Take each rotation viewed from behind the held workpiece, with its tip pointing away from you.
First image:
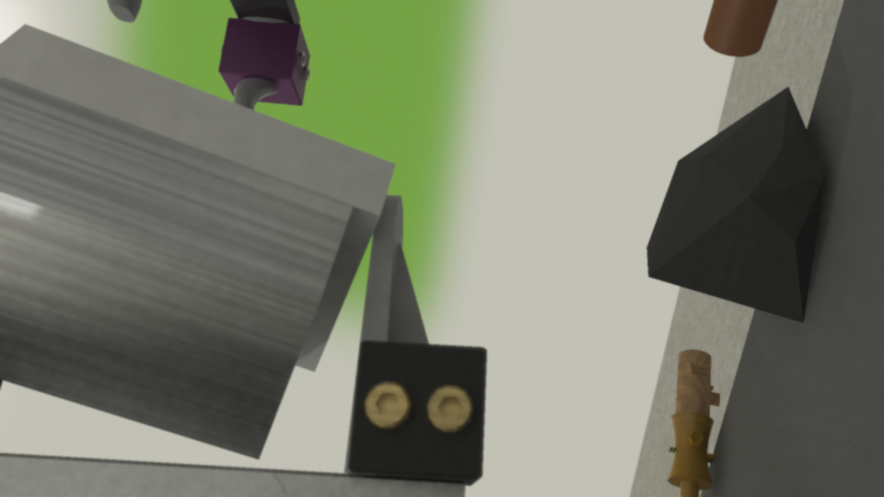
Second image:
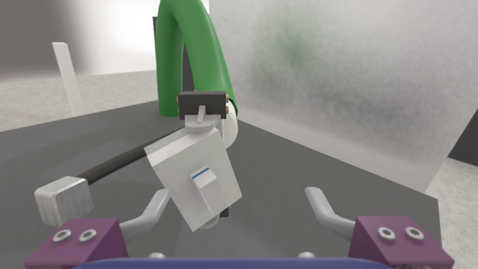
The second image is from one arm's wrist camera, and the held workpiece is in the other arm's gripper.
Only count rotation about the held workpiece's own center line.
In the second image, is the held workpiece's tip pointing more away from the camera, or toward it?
Toward

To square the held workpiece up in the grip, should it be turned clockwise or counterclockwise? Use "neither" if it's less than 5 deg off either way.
Counterclockwise

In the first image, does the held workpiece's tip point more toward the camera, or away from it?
Away

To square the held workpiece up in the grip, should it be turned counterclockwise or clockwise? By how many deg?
19 deg counterclockwise
